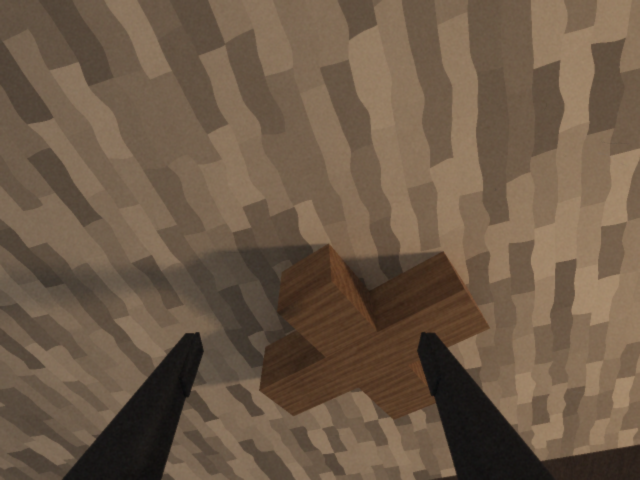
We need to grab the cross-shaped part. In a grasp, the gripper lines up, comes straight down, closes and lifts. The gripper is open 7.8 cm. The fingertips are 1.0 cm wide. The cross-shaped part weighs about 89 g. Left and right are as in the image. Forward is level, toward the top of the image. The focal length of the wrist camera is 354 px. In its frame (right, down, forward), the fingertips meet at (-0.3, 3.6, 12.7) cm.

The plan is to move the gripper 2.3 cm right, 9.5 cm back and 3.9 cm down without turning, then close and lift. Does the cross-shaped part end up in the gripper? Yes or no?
No

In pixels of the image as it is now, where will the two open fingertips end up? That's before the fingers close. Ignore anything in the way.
(287, 400) and (417, 399)

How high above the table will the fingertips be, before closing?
1.2 cm
